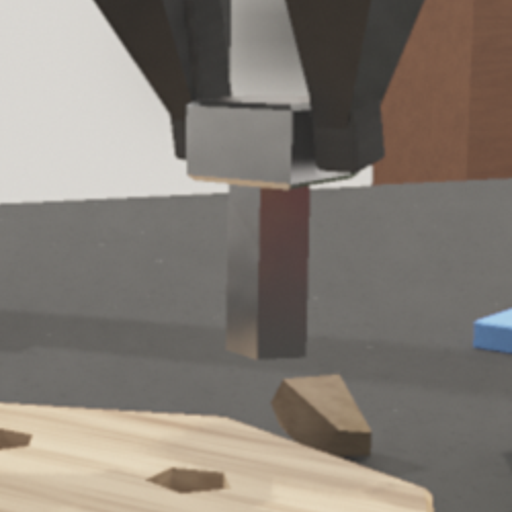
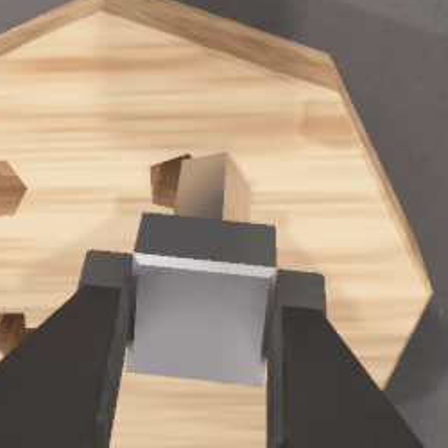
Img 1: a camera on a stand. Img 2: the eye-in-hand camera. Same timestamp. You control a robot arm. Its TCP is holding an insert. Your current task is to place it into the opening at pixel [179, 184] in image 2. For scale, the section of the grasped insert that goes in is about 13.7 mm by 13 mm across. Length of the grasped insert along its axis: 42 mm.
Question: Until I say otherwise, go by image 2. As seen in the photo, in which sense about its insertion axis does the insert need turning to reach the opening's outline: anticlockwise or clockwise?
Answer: anticlockwise
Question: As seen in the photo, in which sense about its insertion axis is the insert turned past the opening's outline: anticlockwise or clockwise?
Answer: clockwise
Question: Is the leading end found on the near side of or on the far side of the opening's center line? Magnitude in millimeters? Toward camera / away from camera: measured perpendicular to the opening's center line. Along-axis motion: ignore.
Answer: 12.6 mm to the near side
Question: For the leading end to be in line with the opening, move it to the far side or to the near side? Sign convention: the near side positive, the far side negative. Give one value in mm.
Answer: -12.6
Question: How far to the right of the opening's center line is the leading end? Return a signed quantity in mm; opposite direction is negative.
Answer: 6.3
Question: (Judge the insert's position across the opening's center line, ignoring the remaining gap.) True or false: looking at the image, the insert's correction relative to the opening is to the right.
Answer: False
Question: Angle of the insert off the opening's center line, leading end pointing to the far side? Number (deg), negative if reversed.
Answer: 0
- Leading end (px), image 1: (269,350)
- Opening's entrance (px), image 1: (190,480)
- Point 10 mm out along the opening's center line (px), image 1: (190,422)
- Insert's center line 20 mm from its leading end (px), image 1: (271,233)
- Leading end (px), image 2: (211,183)
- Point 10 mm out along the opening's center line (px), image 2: (176,208)
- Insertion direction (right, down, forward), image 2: [0.08, -0.30, 0.95]
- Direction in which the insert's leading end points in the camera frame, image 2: [0.08, -0.30, 0.95]
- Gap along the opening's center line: 21.3 mm
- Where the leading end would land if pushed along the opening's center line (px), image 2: (216,135)
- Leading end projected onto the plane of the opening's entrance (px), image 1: (266,472)
